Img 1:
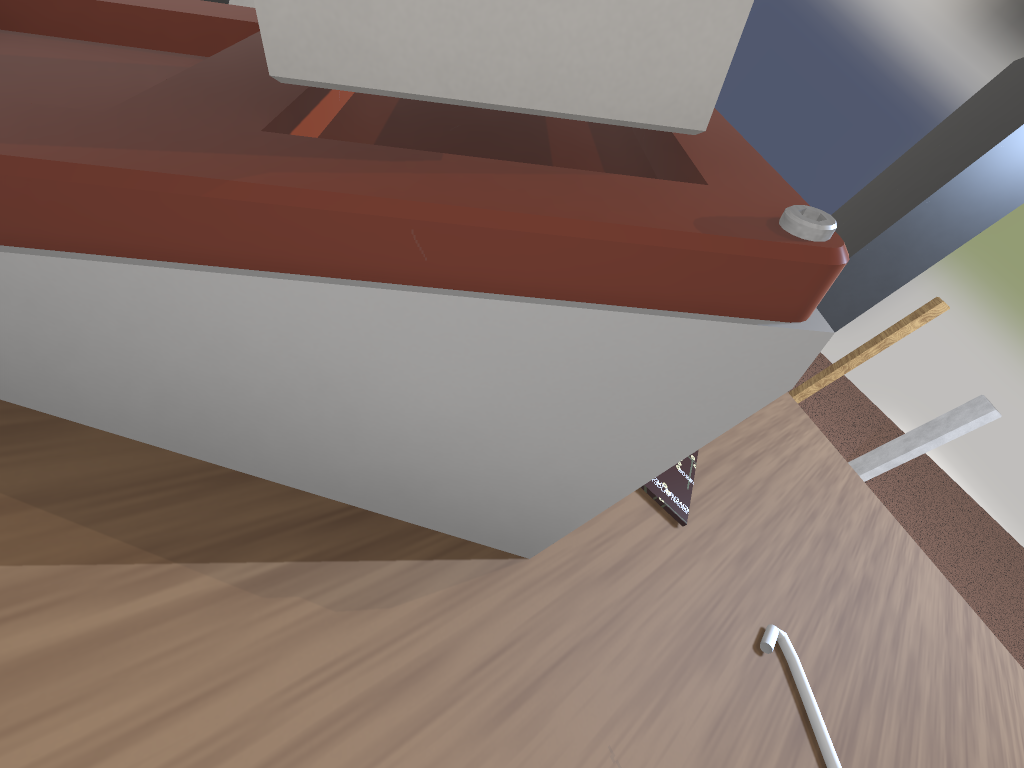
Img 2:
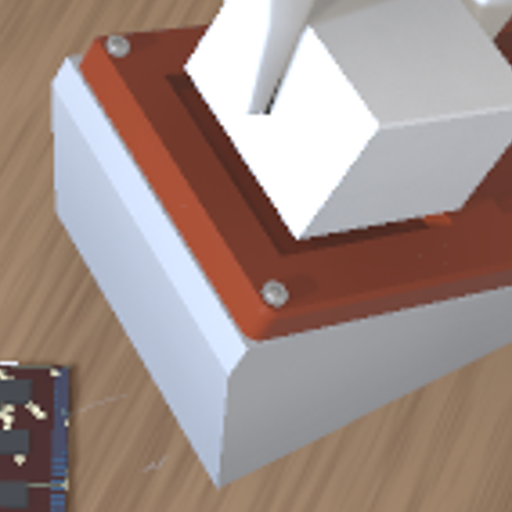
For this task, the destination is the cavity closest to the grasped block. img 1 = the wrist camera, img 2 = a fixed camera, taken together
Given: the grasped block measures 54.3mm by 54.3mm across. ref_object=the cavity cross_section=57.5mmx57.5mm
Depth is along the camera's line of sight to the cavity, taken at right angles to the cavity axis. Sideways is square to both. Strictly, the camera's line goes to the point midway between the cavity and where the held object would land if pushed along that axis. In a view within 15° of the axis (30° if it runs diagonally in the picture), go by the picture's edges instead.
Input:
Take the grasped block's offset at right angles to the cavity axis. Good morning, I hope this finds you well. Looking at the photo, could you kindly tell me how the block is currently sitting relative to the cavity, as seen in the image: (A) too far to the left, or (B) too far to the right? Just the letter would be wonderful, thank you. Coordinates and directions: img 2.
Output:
B
